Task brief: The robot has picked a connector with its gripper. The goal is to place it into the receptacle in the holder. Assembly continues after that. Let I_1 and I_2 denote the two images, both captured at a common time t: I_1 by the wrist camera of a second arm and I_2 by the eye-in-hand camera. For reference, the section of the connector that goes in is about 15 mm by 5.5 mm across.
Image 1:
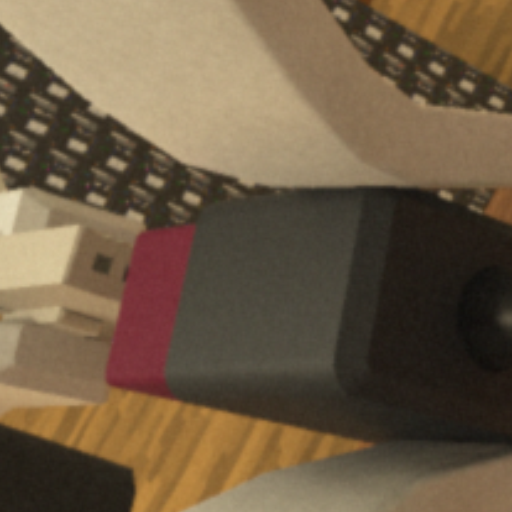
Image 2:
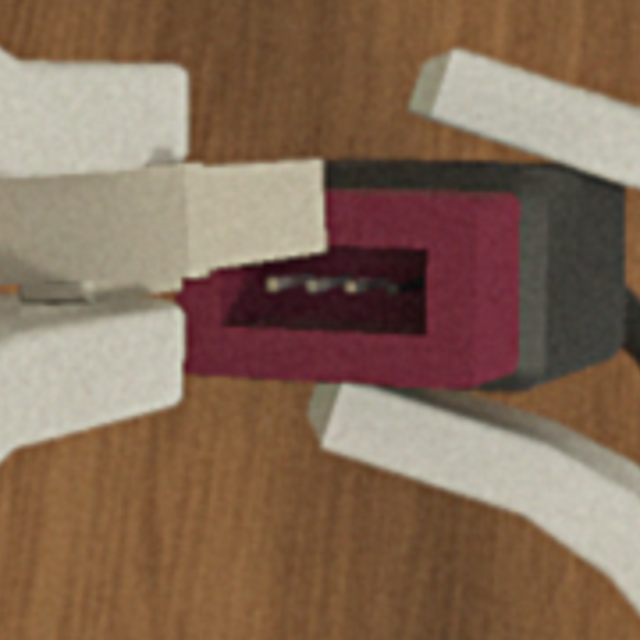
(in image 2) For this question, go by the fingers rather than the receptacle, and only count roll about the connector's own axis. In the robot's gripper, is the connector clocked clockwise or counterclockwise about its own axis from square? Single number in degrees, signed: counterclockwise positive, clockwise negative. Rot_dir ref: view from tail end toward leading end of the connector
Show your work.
Across its leading end, its midline runs from (212, 166) to (216, 255)
Square in the fingers, that would run from (215, 166) to (213, 255)
So it's rolled about 4° counterclockwise
Final answer: 4
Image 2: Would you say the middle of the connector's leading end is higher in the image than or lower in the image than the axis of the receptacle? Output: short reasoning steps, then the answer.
Leading end at (214, 210), receptacle at (322, 288)
Gap along the axis ≈ 15.7 mm
Pushed straight in, it lands at (321, 199)
Its miss has a component of 87.8 px up in the image
Scale that way ≈ 14.62 px/mm
Offset = 87.8 / 14.62 = 6.0 mm
Final answer: higher
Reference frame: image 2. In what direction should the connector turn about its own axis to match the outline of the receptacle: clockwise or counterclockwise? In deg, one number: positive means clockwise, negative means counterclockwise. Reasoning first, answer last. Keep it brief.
Across its leading end, its midline runs from (212, 166) to (216, 255)
Matched to the receptacle, that would run from (214, 166) to (213, 255)
So it's rolled about 4° counterclockwise
Final answer: 4
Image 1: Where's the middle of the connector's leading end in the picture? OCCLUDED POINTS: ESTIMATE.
(146, 280)
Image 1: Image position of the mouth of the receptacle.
(239, 336)
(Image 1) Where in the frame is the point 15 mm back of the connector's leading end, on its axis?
(54, 290)
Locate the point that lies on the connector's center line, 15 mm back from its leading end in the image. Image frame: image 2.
(87, 223)
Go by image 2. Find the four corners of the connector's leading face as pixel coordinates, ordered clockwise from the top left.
(104, 172), (322, 160), (327, 250), (108, 259)
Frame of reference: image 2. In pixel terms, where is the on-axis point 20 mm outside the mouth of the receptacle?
(181, 315)
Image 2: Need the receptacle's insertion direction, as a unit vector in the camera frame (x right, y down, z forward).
[0.29, 0.01, 0.96]
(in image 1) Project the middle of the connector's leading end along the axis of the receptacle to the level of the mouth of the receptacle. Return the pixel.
(254, 268)
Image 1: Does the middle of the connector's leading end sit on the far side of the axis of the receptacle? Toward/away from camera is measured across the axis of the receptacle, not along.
yes
